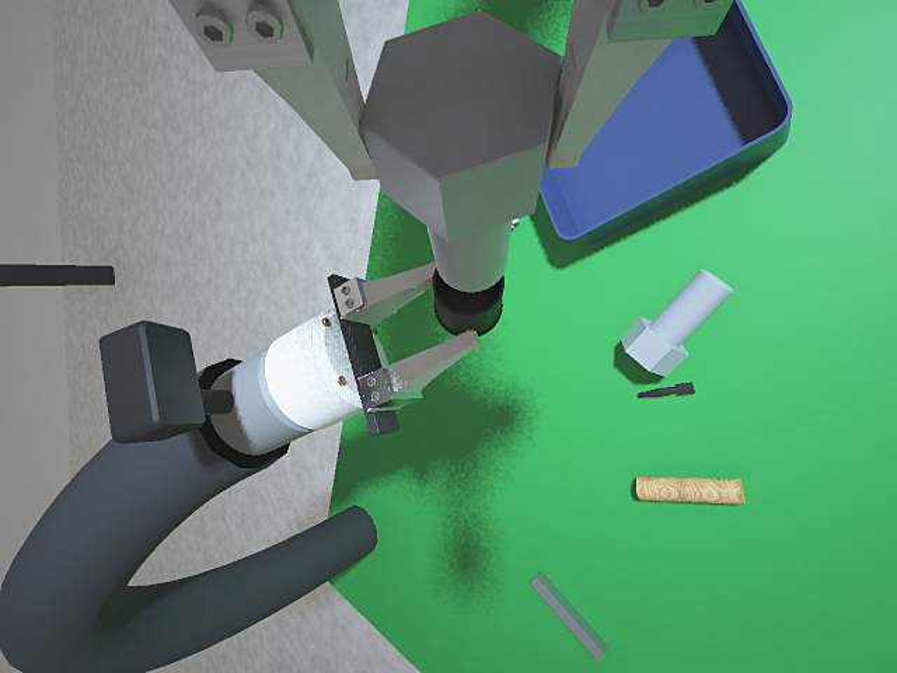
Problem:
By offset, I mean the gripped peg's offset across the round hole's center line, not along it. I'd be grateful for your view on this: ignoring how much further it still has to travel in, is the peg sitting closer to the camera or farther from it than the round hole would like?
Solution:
farther
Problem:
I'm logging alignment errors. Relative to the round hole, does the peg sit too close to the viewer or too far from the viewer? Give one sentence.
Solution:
It sits too far from the viewer.
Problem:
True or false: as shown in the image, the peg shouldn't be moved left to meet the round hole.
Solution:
False
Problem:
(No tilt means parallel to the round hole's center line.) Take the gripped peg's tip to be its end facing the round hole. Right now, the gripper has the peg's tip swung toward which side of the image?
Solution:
Right
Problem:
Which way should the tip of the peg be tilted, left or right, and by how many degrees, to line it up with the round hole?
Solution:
Left, 2 degrees
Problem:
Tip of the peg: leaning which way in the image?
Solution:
Right
